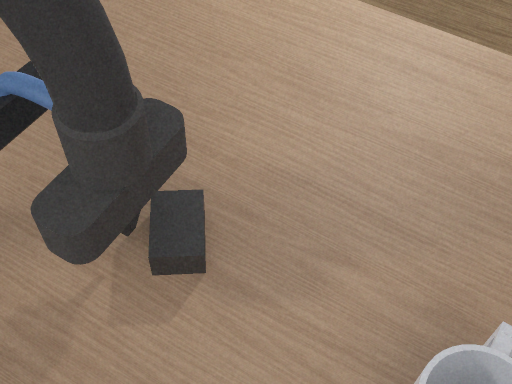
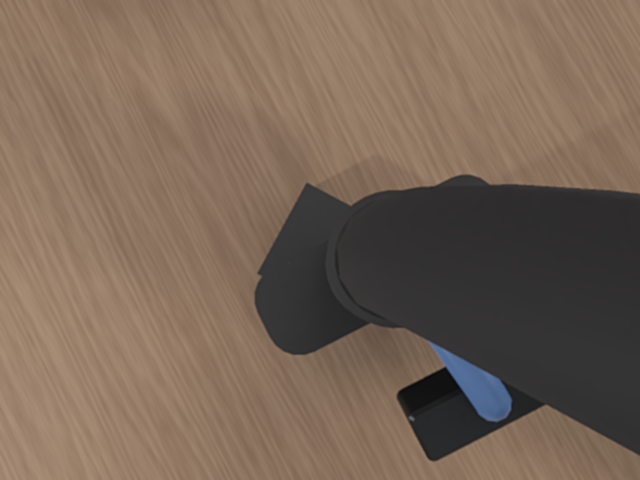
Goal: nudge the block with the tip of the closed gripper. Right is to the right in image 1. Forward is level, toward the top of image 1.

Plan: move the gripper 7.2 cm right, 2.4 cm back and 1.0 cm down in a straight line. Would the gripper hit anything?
Yes.
